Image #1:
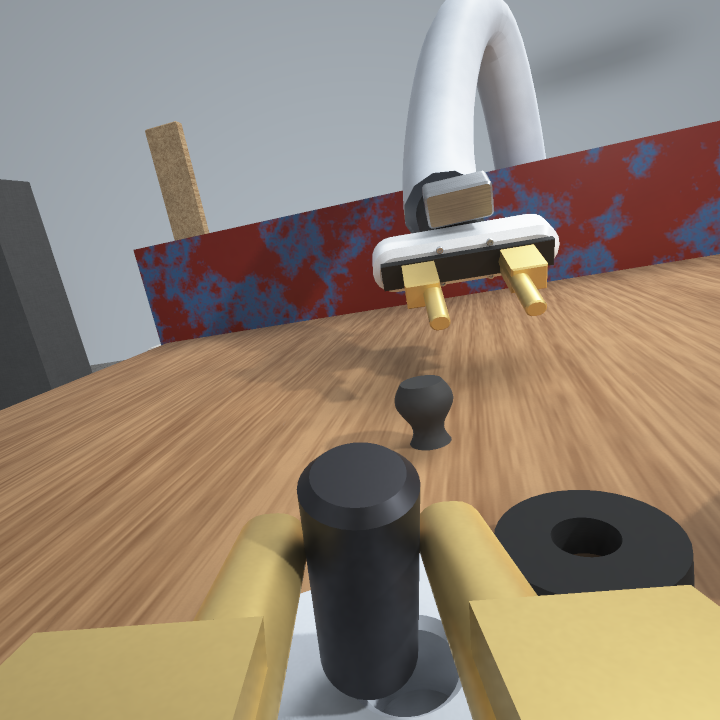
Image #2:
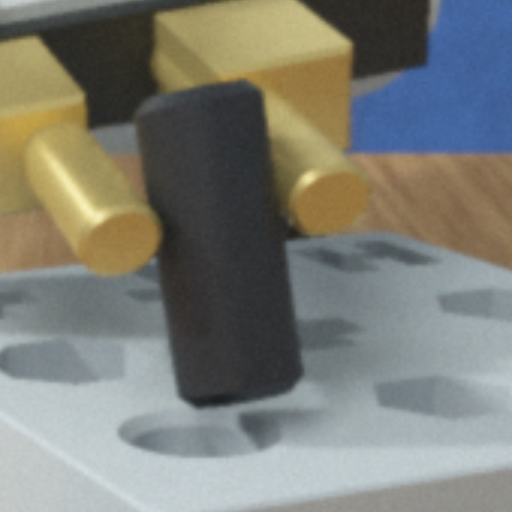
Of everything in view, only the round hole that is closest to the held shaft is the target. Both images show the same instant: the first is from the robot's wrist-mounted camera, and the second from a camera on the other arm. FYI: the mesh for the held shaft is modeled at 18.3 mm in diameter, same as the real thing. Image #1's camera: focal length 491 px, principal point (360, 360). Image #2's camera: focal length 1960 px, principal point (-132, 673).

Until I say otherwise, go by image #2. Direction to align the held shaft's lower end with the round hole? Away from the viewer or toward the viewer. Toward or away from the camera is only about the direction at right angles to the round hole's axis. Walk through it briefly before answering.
Image #2: lower end at (242, 399), round hole at (198, 432)
Image #1: lower end at (369, 653), round hole at (406, 660)
Let g be the gap along the axis, d the offset away from image #2's camera, and s the offset to the right in image #2
s ≈ 5.9 mm
In image #2 it looks 5.0 mm out along the axis: 0.95 g + 0.3 d = 5.0
In image #1 it looks 2.4 mm out along the axis: 0.71 g - 0.66 d + 0.25 s = 2.4
Solving: g = 4.3 mm, d = 3.2 mm
=> toward
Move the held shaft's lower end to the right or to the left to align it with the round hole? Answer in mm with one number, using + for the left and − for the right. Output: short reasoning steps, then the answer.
Lower end at (242, 399), round hole at (198, 432)
Gap along the axis ≈ 4.2 mm
Pushed straight in, it lands at (240, 427)
Its miss has a component of 41.5 px to the right
Scale that way ≈ 6.98 px/mm
Offset = 41.5 / 6.98 = 5.9 mm
=> 5.9
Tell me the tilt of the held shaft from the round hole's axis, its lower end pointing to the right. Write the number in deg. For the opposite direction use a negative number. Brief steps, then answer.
Lower end at (242, 399)
30 mm back along its center line: (210, 189)
If it were straight, that would be at (254, 189)
The difference has a component of 43.7 px to the left
At about 7.24 px/mm, that's 43.7 / 7.24 = 6.0 mm
Its top leans asin(6.0 / 30) = 12° that way, so its lower end points to the right
=> 12
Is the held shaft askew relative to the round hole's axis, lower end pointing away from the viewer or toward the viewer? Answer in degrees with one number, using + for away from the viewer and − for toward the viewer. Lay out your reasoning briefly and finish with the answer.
If it were straight, the held shaft would be seen about 73° from end-on
It's seen about 85° from end-on
Its top leans 85 - 73 = 12° away from the viewer, so its lower end points toward the viewer
=> -12
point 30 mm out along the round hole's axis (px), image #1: (378, 523)
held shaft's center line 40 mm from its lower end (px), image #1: (359, 492)
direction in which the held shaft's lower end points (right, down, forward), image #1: [0.05, 0.88, 0.46]
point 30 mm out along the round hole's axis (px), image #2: (209, 224)
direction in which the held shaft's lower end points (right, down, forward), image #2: [0.19, 0.96, 0.19]
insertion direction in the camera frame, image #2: [0.02, 0.91, 0.42]
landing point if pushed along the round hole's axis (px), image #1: (373, 671)
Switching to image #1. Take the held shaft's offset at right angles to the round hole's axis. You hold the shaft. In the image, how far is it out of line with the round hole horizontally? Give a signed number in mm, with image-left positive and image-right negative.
+6.7 mm
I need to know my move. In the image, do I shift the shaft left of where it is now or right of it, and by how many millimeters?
Right of it, 6.7 mm
